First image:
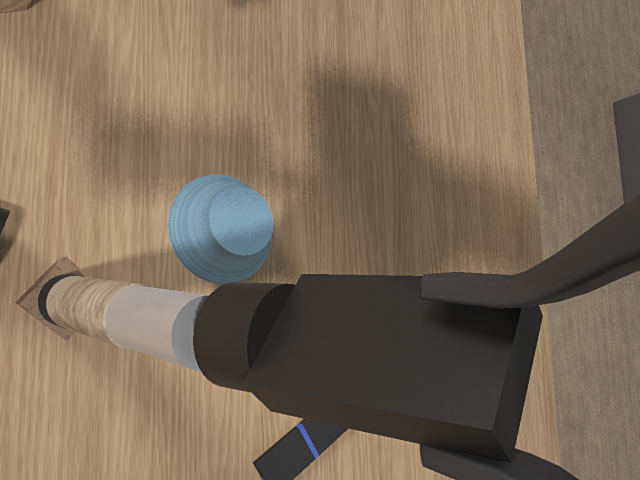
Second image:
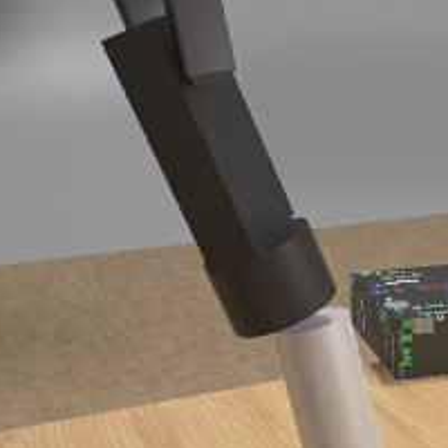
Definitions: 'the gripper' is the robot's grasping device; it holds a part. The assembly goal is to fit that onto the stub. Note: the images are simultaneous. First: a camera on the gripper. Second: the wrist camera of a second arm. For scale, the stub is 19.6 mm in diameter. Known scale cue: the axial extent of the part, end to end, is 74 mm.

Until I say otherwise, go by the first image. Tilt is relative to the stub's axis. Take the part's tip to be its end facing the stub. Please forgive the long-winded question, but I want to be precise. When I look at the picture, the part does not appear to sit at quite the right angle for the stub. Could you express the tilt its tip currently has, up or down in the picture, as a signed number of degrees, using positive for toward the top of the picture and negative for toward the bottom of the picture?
-4°

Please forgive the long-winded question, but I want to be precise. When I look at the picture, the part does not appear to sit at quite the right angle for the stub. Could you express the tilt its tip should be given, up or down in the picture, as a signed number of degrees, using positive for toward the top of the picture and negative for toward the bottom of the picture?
+4°

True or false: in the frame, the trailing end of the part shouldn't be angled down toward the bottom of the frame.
False

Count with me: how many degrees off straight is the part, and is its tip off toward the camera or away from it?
10 degrees, toward the camera.

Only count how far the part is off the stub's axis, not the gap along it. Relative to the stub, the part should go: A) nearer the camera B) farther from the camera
A

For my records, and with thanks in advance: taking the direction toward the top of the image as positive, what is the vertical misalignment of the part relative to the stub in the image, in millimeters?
+1.3 mm

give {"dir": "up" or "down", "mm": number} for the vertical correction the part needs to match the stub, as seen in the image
{"dir": "down", "mm": 1.3}
